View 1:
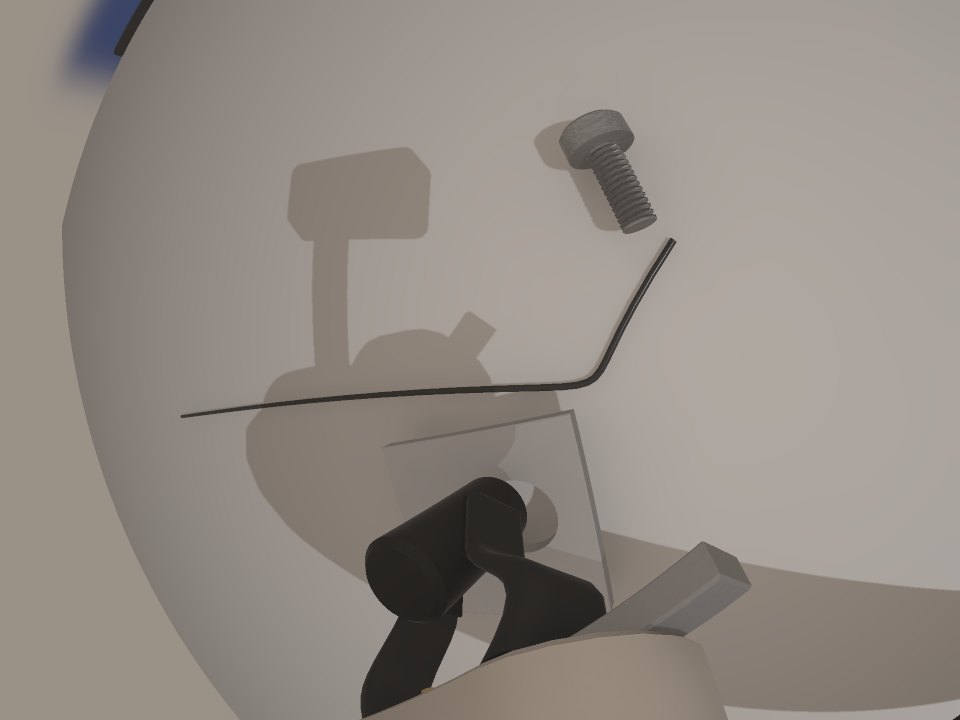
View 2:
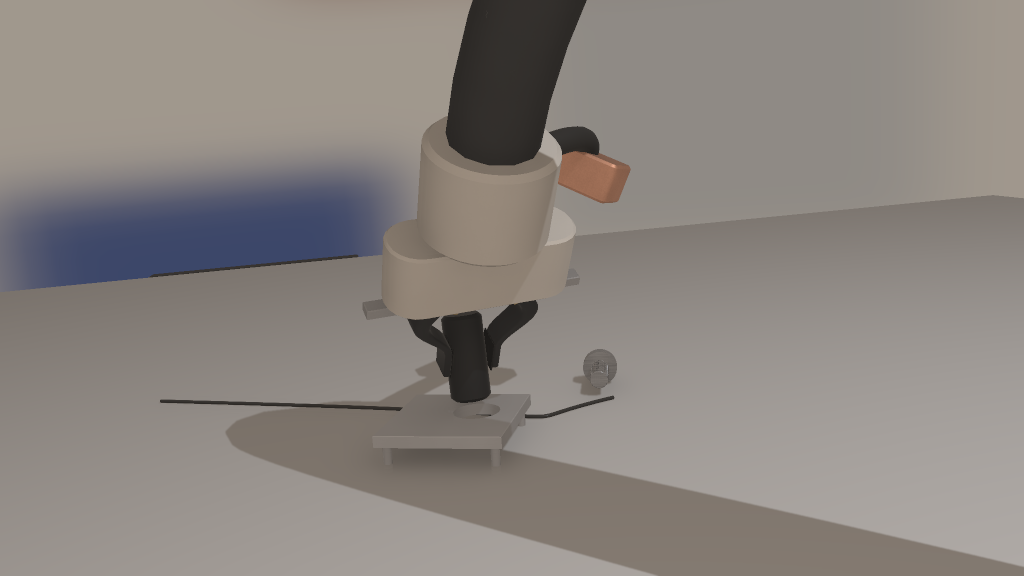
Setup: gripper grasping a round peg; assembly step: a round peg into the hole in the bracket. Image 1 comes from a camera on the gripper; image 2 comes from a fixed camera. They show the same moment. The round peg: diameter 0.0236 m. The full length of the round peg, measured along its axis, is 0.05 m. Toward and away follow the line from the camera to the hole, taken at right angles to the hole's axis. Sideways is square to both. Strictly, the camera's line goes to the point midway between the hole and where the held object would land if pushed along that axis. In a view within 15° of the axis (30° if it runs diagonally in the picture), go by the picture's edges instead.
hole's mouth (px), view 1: (518, 517)
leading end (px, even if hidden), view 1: (495, 509)
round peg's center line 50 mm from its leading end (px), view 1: (398, 585)
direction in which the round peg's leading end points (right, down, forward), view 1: [0.46, -0.06, 0.88]
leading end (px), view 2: (471, 398)
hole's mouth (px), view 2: (476, 410)
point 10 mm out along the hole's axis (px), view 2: (475, 394)
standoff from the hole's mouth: 5.6 mm
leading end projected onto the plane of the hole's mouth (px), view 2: (472, 407)
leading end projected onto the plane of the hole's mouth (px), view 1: (501, 502)

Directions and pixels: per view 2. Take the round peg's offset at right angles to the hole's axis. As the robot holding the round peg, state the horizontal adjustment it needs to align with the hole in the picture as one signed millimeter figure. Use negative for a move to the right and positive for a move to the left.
-2.4 mm

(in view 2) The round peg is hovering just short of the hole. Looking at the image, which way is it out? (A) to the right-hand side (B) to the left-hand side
B

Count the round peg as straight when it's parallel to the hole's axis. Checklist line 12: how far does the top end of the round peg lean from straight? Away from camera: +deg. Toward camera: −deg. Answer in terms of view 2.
3.5°

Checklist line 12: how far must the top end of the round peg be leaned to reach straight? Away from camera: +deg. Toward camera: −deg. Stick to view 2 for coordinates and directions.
-3.5°

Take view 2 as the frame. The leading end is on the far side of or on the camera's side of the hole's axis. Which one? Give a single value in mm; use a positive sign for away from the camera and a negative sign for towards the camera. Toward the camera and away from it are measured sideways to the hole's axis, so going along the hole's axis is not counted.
7.3

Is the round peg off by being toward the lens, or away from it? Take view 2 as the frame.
Away from the lens, 7.3 mm.

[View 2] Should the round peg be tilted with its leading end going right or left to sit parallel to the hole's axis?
left

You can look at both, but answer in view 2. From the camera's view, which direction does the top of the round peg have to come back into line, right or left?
Right
